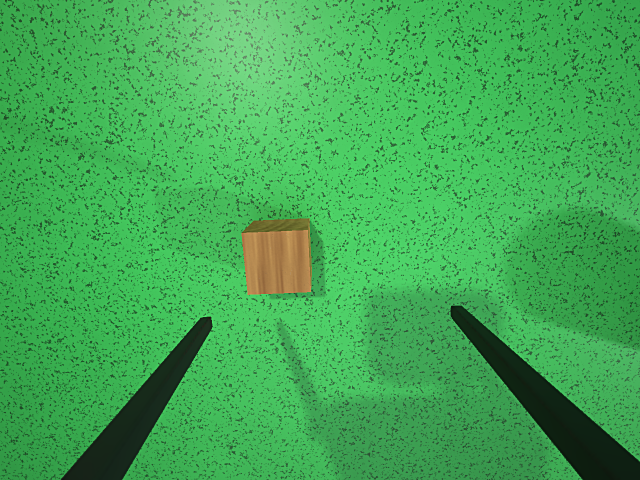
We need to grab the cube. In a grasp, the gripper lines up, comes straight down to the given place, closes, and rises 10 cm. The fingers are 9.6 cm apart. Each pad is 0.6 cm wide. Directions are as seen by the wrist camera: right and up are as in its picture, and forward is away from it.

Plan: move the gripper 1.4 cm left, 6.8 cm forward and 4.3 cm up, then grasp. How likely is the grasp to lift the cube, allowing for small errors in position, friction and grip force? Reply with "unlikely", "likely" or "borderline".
unlikely

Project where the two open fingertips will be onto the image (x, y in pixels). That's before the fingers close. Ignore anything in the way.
(224, 223) and (383, 216)

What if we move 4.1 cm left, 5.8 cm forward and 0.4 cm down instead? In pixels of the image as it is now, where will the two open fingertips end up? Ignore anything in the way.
(172, 304) and (340, 297)

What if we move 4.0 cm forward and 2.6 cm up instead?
(236, 254) and (421, 245)
